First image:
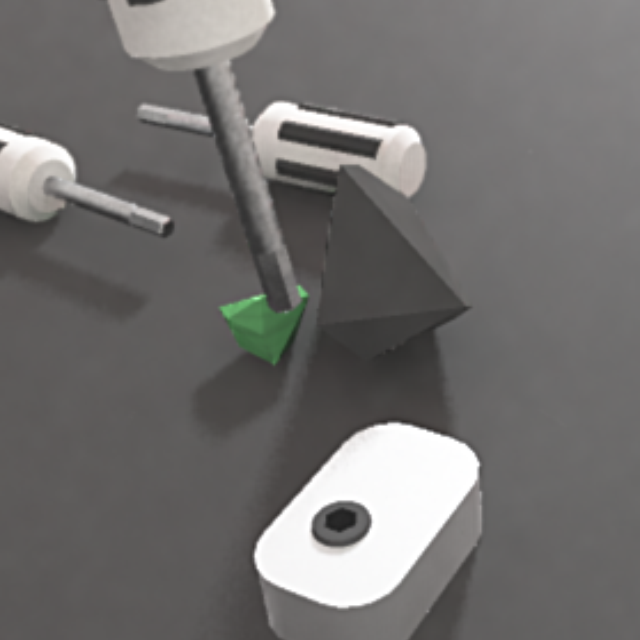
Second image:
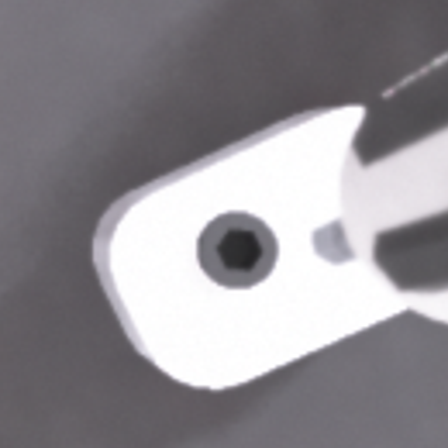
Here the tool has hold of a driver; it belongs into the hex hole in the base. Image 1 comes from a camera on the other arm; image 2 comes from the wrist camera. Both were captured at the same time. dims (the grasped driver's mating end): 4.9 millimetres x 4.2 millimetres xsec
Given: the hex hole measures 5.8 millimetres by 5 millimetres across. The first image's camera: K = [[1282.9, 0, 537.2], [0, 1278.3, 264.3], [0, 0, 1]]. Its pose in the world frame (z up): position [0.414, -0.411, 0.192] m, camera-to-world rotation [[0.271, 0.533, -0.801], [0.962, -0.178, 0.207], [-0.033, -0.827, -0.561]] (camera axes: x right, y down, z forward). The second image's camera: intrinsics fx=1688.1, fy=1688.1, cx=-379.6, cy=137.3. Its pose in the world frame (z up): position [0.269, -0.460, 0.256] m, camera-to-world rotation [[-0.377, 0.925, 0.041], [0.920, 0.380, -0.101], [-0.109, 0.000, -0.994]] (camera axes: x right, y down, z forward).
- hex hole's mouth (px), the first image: [340, 519]
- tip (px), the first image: [285, 305]
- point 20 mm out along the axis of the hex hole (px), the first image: [325, 426]
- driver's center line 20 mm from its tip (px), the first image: [247, 183]
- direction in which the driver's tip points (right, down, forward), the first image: [0.16, 0.86, 0.49]
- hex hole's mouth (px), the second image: [239, 250]
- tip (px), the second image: [332, 242]
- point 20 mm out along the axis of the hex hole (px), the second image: [285, 262]
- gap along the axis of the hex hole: 41.8 mm
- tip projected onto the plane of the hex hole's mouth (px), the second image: [227, 221]
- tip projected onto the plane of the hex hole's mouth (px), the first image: [322, 512]
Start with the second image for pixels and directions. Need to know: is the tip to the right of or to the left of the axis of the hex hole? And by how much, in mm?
1.5 mm left
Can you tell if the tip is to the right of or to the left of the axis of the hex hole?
left
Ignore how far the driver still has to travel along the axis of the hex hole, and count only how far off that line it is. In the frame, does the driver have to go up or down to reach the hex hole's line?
It has to go down in the frame.
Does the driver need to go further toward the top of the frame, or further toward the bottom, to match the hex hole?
Further toward the bottom
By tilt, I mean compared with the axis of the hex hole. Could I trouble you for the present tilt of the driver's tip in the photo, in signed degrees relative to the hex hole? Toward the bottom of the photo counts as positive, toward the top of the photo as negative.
+8°
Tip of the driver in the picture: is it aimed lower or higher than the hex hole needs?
lower
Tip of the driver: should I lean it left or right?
Left.
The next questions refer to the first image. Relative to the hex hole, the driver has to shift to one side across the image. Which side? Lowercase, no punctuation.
right
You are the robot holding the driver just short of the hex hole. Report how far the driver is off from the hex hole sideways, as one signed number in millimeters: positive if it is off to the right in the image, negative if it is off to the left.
-2.7 mm
